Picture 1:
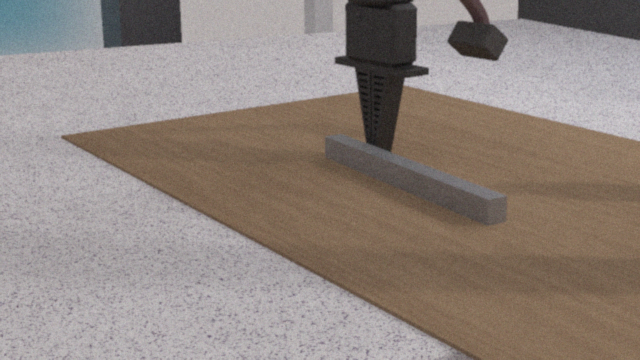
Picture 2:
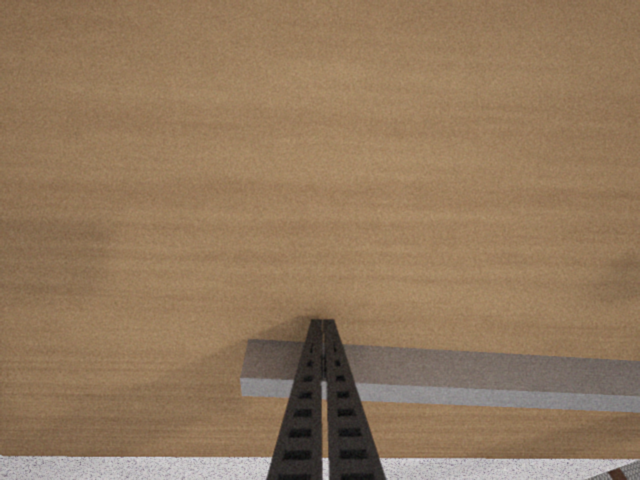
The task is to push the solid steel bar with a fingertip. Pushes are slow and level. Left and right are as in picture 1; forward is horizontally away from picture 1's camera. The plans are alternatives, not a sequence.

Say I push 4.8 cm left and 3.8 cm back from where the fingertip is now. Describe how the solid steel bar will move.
It slides, and turns counterclockwise by about 25° (seen from above).

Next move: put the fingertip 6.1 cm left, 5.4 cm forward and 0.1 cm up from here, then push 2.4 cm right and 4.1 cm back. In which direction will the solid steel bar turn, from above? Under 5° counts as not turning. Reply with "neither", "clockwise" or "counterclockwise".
neither

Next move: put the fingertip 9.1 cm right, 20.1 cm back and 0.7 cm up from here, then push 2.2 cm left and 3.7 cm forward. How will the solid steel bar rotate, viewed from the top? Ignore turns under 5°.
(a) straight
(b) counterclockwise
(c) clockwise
a

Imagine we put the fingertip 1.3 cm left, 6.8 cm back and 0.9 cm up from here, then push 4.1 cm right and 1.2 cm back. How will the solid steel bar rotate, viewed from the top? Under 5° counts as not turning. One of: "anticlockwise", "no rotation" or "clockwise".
no rotation

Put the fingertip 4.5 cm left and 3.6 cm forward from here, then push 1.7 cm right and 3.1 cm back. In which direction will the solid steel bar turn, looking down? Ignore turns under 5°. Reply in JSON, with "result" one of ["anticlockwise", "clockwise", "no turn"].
{"result": "no turn"}

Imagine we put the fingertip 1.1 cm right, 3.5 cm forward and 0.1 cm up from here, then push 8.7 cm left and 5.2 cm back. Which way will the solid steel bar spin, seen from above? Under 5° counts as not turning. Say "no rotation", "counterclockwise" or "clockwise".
counterclockwise

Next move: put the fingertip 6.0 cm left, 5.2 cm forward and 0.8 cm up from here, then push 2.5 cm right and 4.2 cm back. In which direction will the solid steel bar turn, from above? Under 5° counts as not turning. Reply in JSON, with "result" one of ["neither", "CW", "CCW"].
{"result": "neither"}
